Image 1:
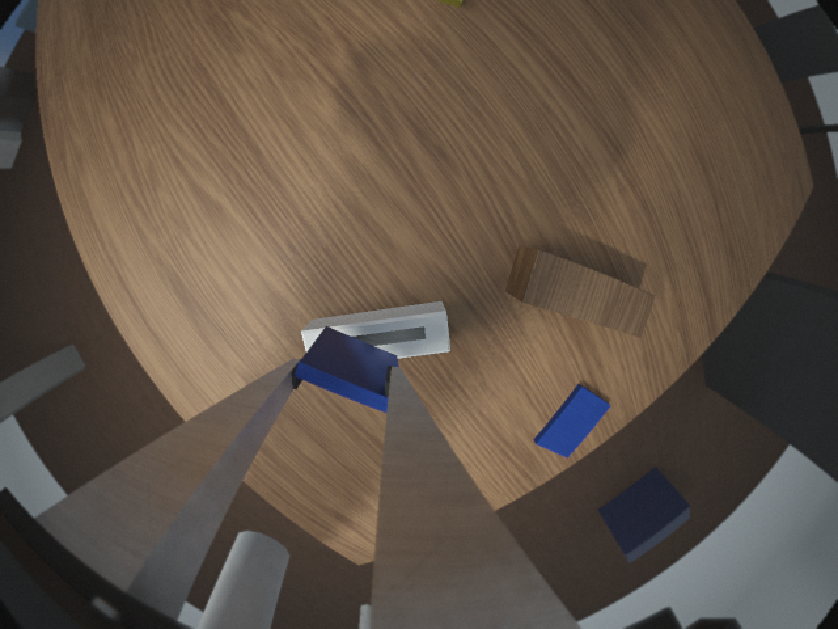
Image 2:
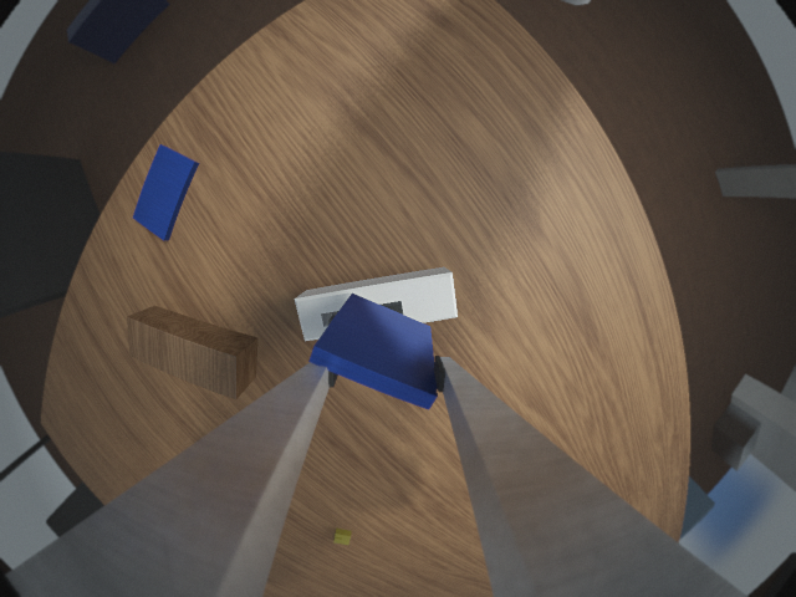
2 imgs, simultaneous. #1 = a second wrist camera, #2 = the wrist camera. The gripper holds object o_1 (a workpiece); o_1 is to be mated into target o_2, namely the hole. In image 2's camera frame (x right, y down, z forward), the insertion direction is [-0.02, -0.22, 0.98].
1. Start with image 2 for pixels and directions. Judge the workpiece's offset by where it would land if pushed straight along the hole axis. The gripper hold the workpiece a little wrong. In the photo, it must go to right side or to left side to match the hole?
Left side
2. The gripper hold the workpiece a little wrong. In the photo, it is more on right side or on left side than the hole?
Right side
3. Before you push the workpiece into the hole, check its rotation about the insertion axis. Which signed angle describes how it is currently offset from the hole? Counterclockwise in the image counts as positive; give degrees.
-32.8°
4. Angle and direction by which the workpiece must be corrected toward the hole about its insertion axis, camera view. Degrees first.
32.8° counterclockwise
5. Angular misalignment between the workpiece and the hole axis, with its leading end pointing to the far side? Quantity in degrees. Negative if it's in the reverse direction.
-5.4
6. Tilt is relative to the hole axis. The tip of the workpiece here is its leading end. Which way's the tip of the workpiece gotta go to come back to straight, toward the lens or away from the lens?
Away
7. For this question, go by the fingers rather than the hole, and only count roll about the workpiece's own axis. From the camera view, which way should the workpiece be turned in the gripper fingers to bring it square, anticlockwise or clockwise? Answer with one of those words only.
anticlockwise
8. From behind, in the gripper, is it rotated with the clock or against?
with
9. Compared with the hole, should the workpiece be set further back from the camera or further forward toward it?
Further back
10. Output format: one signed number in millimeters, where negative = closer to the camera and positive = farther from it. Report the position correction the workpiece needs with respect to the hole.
5.2
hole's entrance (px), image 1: (387, 338)
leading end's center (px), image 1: (359, 345)
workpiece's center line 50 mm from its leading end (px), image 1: (352, 380)
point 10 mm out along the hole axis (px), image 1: (386, 344)
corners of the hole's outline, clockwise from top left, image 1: (348, 336), (424, 326), (426, 339), (351, 349)
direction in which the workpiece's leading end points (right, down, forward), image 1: [-0.12, -0.19, 0.98]
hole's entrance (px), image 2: (361, 314)
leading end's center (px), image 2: (389, 315)
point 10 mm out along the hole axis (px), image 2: (359, 319)
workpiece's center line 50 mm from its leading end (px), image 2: (377, 363)
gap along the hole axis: 0.0085 m
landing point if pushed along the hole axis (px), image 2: (389, 310)
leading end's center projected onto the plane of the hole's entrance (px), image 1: (361, 340)
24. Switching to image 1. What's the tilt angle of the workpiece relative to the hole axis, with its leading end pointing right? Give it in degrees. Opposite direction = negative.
-2.9
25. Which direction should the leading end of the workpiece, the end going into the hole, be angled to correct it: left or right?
right
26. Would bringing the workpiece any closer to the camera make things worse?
No
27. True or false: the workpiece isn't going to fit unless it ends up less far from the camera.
True
